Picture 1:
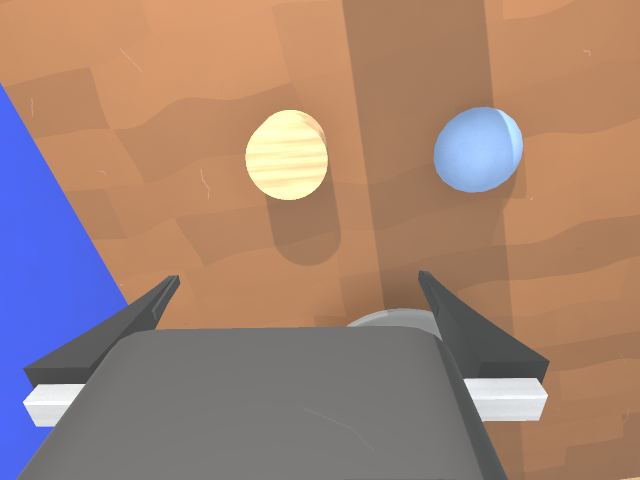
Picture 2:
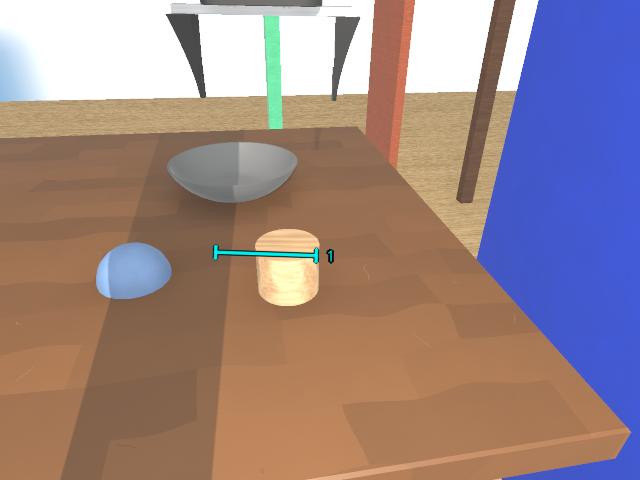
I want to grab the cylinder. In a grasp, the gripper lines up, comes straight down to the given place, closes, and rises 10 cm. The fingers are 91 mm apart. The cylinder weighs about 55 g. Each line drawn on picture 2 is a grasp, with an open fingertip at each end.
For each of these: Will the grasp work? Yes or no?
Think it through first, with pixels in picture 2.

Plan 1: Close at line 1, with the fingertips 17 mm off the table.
Open fingertips: (215, 252) and (316, 255)
Way in: clear.
The fingers overlap it by 26 mm from their tips.
They only catch its edge, so the first finger pushes it aside.
Answer: No
